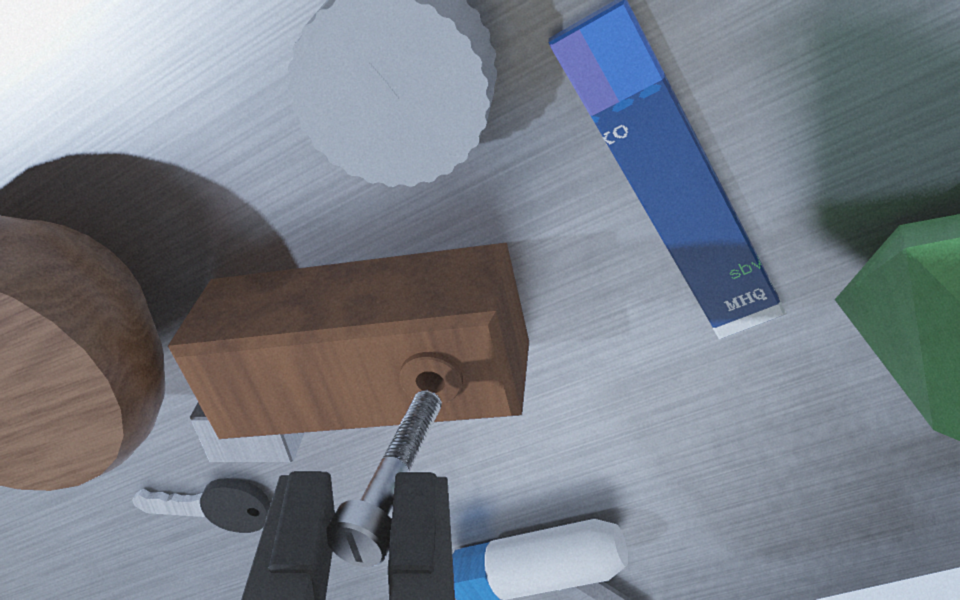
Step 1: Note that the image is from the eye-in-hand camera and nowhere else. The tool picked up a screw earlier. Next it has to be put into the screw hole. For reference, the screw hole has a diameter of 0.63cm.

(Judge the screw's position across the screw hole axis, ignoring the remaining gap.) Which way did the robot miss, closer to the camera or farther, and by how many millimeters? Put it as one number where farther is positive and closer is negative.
-1 mm
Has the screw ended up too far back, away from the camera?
No
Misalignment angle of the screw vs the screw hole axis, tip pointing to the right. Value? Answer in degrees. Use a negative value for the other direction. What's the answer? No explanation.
10
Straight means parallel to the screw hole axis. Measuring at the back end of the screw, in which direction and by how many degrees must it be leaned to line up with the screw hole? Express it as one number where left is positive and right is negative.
-10°
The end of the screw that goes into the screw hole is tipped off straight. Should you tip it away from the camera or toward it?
away
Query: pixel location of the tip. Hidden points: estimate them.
(428, 400)
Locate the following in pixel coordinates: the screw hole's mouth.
(430, 382)
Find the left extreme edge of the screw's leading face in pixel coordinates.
(415, 395)
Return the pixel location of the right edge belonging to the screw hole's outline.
(444, 385)
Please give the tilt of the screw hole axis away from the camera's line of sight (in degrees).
43°
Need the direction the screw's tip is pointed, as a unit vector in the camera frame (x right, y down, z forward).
[0.29, -0.57, 0.77]
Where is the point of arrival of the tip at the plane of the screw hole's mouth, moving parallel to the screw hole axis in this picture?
(433, 380)
